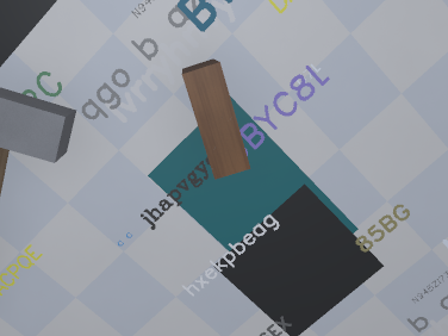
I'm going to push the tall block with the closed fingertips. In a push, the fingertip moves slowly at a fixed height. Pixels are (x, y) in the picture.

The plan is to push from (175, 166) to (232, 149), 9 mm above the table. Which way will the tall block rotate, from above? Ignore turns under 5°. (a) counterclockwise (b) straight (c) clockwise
a
